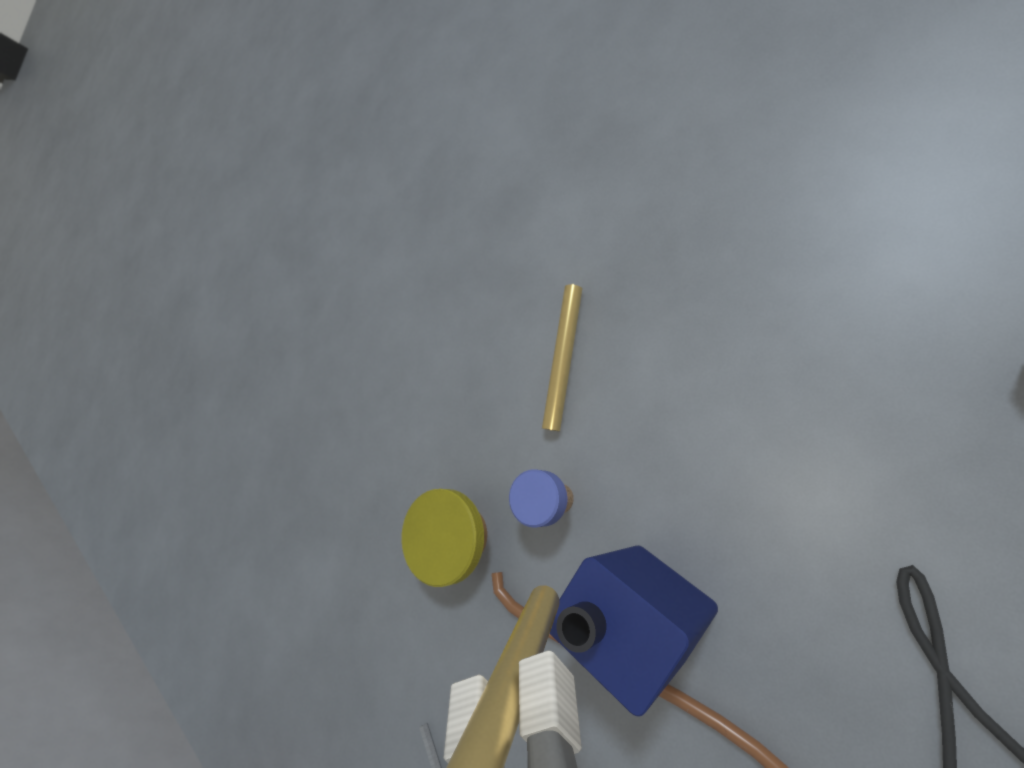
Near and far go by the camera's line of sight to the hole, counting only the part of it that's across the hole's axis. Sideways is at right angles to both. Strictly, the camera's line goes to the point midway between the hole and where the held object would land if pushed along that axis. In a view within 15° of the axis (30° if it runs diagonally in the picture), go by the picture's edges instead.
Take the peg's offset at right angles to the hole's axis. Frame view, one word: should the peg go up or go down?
down
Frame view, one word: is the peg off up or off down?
up
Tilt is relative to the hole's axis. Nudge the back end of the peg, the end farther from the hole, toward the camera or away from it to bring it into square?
Away from it
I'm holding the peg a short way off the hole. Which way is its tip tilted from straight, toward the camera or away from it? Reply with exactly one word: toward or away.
away
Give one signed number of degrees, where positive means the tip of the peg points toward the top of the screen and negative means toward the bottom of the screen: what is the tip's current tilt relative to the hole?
20
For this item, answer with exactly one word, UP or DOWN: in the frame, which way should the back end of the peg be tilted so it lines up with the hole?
UP
